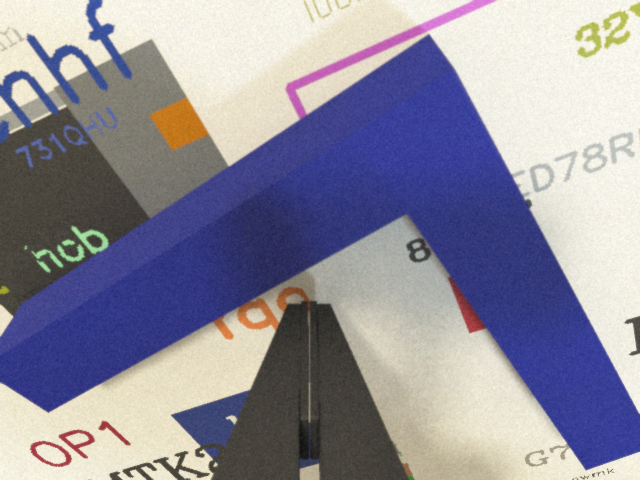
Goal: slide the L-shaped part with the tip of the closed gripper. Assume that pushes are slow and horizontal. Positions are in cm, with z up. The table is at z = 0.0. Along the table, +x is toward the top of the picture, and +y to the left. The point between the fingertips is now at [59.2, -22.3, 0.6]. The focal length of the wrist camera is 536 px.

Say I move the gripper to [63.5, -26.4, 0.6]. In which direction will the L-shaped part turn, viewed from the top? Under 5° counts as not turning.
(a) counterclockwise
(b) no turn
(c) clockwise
b

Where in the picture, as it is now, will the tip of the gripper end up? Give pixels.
[497, 172]

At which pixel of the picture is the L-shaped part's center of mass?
[373, 281]

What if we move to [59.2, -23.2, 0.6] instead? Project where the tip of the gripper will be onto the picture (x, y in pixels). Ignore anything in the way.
[344, 320]
